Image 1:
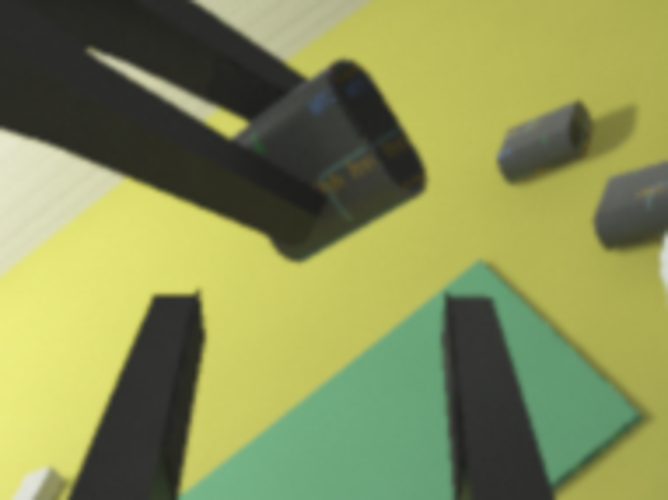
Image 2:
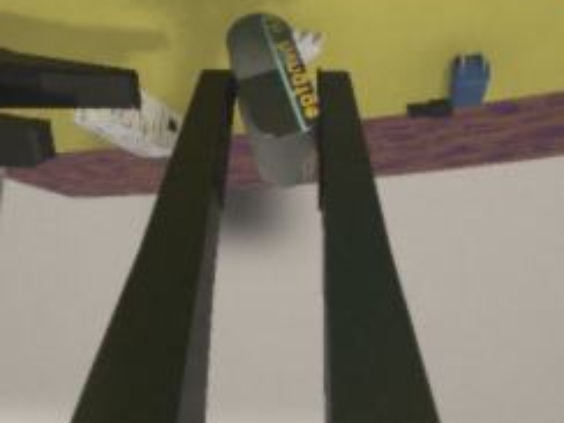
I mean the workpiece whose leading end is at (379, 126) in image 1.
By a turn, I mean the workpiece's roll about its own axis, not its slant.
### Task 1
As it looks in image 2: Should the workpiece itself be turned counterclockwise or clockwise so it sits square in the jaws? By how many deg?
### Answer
clockwise, 20°
